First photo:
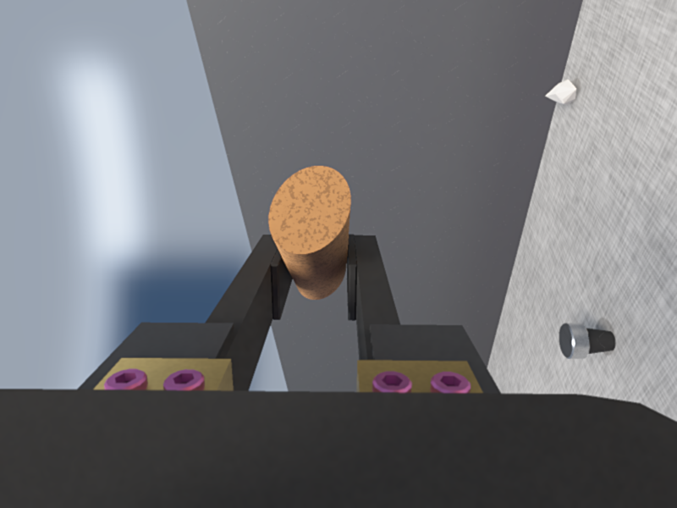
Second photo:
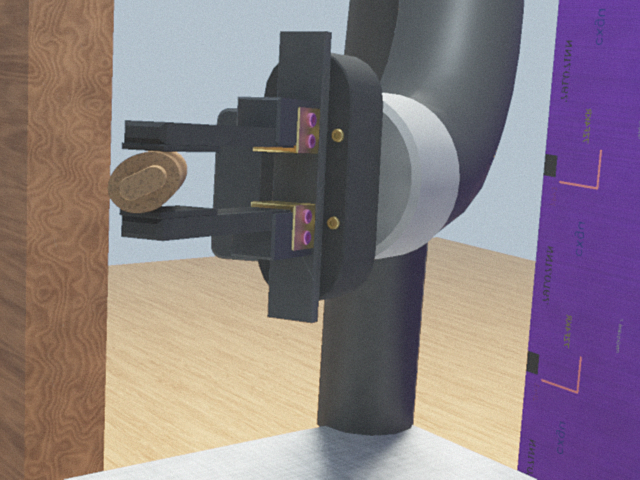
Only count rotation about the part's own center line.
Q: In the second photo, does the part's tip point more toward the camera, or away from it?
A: toward

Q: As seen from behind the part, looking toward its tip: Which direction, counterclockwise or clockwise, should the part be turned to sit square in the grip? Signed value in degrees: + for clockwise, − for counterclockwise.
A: -28
